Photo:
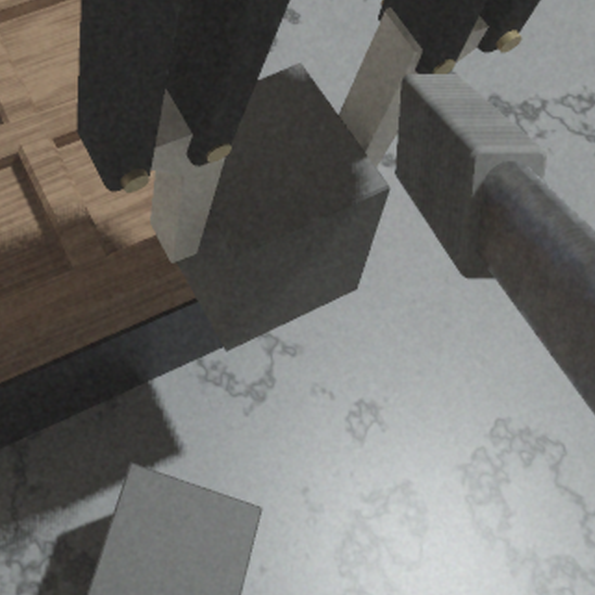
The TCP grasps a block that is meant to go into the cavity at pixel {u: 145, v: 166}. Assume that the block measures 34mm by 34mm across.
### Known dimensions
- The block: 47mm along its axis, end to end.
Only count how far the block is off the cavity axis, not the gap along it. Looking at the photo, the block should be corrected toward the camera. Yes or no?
No
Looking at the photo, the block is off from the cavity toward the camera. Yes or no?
Yes
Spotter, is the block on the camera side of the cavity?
Yes
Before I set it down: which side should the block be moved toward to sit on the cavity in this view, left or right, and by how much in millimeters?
Left, 31 millimeters
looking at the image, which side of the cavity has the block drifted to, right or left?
right
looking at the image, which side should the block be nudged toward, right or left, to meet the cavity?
left
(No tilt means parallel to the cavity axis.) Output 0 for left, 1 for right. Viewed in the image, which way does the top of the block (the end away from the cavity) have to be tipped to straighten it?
1
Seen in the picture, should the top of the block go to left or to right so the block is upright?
right
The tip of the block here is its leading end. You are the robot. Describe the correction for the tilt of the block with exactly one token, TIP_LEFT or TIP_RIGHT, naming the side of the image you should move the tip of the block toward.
TIP_LEFT
